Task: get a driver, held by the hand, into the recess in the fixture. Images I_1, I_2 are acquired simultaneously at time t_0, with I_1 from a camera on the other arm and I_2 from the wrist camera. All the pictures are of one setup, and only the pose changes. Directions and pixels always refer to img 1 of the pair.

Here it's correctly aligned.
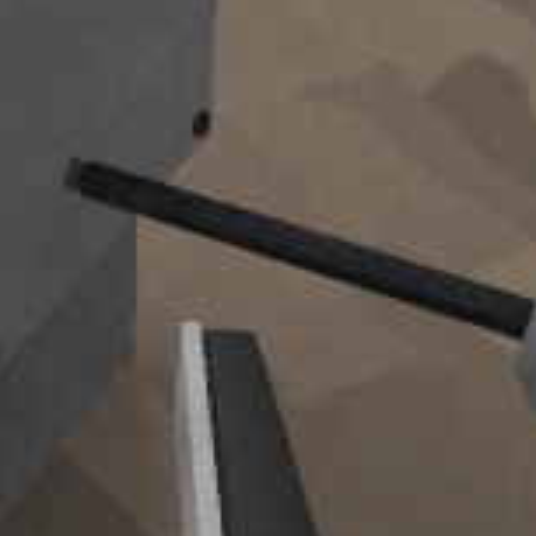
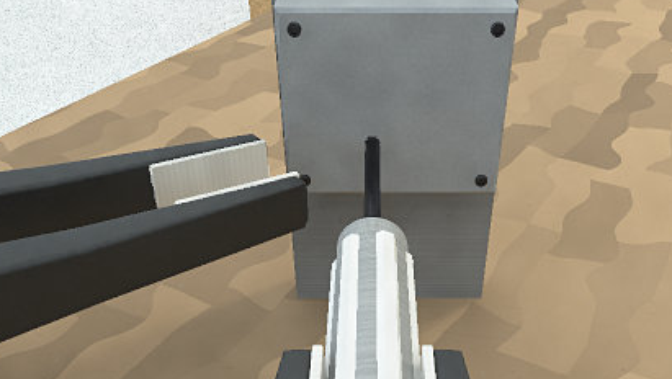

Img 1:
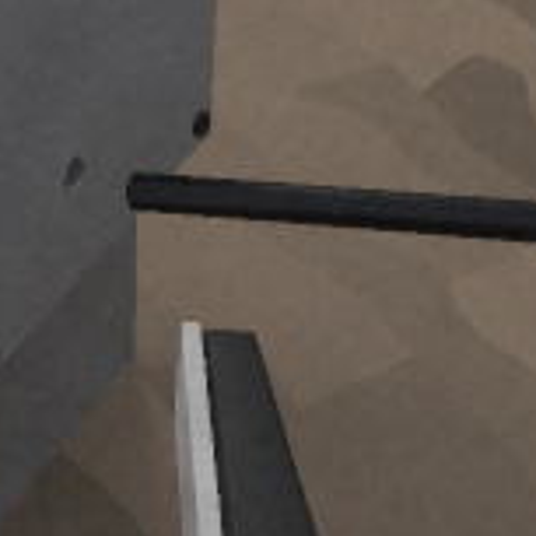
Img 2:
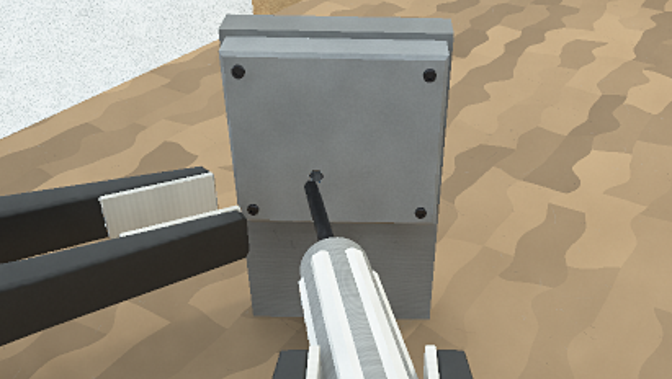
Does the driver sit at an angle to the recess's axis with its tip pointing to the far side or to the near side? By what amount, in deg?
near side, 4°

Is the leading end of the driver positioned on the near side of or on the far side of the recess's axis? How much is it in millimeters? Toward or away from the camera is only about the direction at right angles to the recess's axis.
near side, 1.5 mm
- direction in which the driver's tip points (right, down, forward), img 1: [-0.93, -0.11, 0.35]
